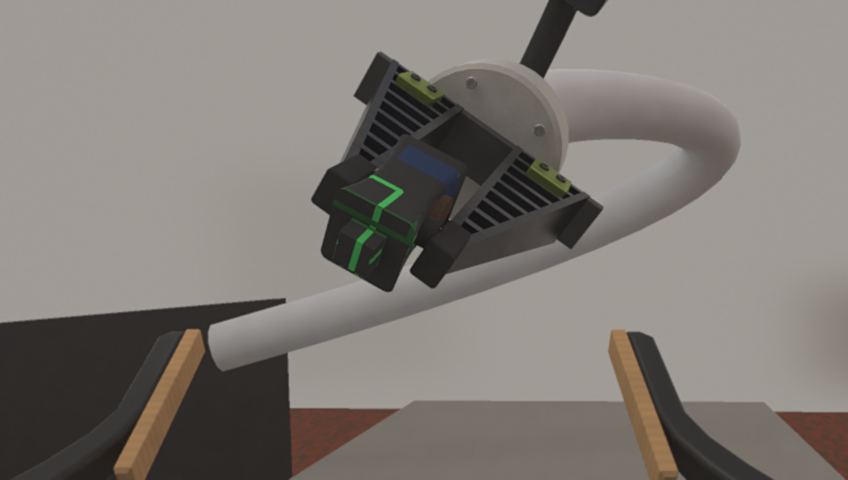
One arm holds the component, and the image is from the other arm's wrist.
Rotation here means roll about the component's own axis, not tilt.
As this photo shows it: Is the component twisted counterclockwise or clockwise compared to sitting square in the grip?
Counterclockwise
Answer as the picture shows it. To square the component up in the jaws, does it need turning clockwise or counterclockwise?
Clockwise
